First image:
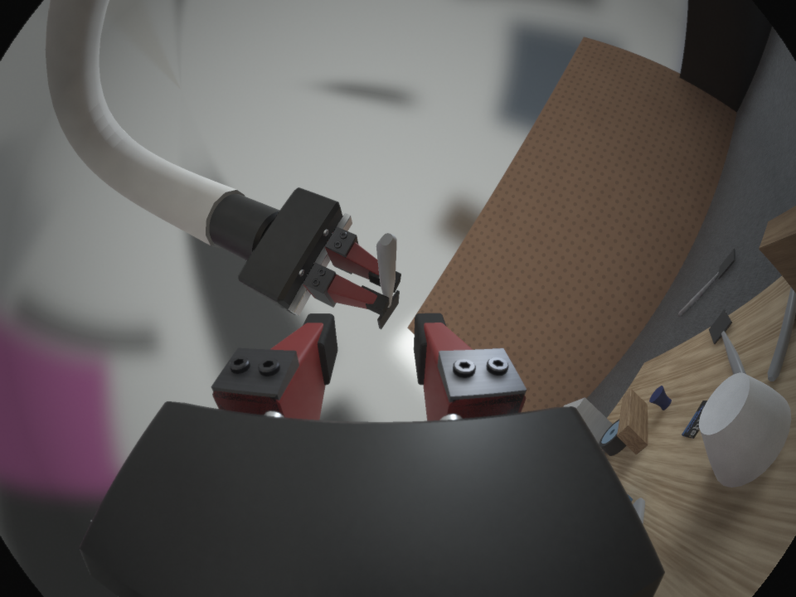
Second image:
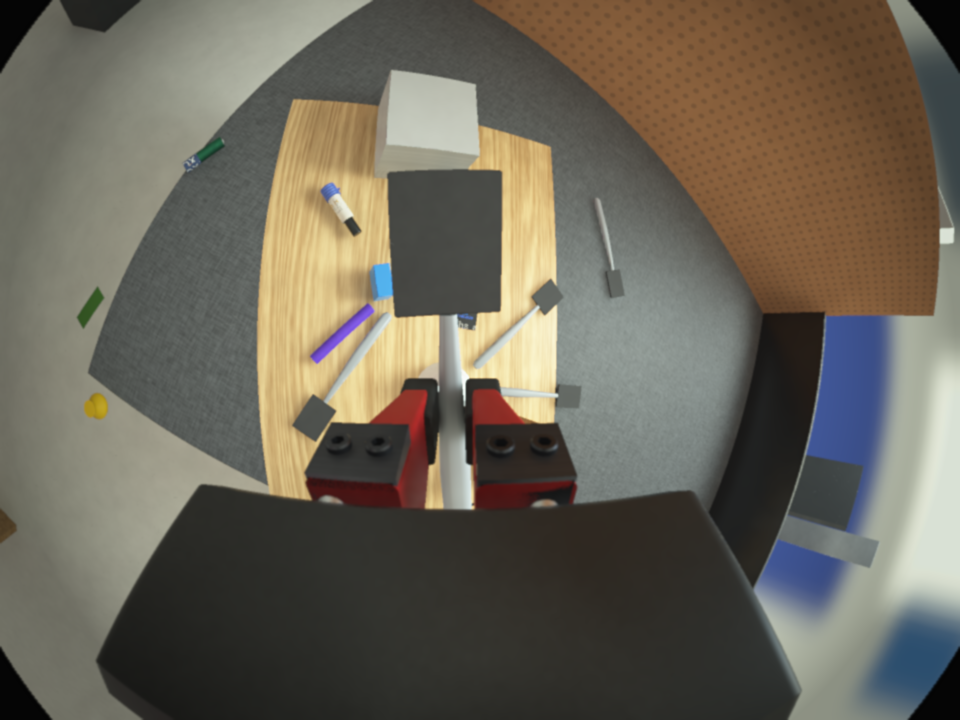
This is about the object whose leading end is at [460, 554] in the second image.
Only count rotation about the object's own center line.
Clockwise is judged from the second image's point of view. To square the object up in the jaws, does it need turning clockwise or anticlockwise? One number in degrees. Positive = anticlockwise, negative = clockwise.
-7.5

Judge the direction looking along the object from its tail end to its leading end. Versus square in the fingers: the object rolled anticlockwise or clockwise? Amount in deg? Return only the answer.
anticlockwise, 7.5°
